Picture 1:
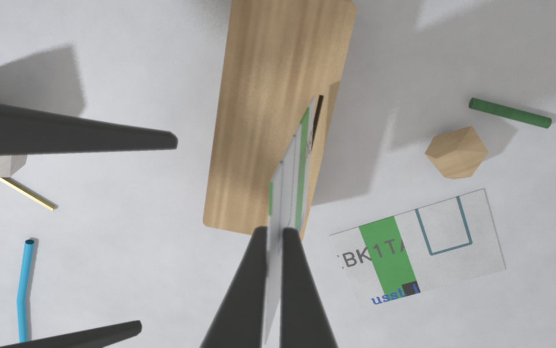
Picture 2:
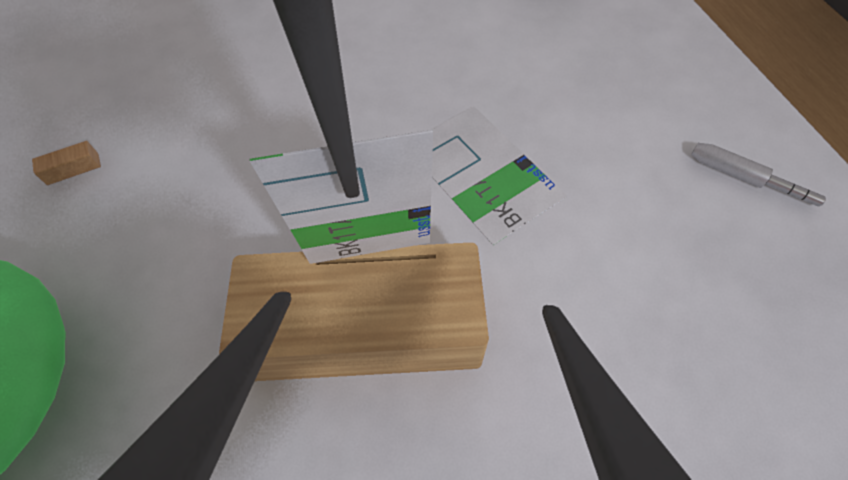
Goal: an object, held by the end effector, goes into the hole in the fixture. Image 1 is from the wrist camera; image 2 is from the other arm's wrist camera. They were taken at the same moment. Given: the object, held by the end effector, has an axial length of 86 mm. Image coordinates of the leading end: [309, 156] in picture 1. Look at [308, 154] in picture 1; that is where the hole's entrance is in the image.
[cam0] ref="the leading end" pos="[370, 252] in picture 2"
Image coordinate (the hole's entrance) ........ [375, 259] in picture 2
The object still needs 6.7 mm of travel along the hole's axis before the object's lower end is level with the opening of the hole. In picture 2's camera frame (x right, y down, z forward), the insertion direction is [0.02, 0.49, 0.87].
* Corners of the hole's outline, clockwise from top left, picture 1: [319, 95], [324, 96], [299, 207], [294, 206]
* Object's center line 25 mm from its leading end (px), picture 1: [300, 180]
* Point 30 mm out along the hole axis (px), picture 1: [307, 183]
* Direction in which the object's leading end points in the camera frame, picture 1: [0.19, -0.40, 0.90]
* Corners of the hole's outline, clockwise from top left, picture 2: [316, 260], [435, 254], [435, 258], [315, 264]
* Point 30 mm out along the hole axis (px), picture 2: [368, 225]
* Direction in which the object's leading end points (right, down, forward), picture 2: [0.01, 0.38, 0.92]
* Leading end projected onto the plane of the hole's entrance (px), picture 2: [371, 259]
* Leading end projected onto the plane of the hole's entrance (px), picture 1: [309, 150]
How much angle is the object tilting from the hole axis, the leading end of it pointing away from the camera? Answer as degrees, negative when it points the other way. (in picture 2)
7.0
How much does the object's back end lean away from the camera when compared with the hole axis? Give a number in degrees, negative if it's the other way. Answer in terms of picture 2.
-7.0
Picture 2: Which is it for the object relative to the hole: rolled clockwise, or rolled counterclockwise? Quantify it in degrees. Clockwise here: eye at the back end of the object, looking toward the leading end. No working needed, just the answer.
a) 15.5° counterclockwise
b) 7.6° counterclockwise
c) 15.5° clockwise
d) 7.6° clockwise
b
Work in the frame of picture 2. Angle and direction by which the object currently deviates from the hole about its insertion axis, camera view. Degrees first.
7.6° counterclockwise
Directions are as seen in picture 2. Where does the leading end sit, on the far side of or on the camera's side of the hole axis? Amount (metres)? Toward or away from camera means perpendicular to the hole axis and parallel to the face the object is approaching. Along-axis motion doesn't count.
0.0005 m to the far side
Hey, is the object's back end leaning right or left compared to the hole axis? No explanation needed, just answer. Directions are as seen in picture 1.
Left
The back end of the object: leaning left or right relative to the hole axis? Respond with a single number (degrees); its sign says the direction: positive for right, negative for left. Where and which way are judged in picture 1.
-7.0
